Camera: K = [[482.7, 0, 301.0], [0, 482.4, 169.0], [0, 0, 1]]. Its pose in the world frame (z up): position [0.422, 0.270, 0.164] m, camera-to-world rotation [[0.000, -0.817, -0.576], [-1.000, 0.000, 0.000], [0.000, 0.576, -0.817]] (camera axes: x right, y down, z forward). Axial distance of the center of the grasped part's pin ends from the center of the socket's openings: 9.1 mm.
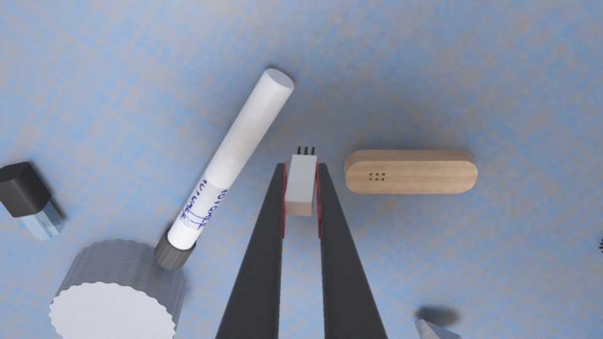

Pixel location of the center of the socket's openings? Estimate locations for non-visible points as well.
(376, 177)
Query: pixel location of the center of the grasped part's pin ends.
(306, 150)
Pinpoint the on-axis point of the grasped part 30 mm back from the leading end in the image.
(299, 201)
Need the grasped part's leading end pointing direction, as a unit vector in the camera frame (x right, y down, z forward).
[0.09, -0.58, 0.81]
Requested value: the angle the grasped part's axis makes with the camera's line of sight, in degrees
33 deg
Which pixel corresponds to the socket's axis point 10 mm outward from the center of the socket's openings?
(380, 192)
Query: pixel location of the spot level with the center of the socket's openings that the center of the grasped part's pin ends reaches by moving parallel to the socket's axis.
(306, 137)
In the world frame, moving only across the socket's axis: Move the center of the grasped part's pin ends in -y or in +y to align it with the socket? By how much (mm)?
-y, 28.9 mm
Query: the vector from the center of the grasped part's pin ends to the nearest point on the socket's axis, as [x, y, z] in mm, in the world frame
[-18.8, -28.9, 0.0]
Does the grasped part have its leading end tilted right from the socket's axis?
yes
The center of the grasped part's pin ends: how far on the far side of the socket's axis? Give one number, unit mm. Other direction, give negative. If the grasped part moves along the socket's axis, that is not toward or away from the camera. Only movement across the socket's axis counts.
-22.9
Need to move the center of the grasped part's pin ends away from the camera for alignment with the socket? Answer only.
yes
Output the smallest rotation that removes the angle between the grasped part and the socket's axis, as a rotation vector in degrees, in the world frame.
[5, 0, 0]
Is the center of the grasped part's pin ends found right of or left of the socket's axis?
left
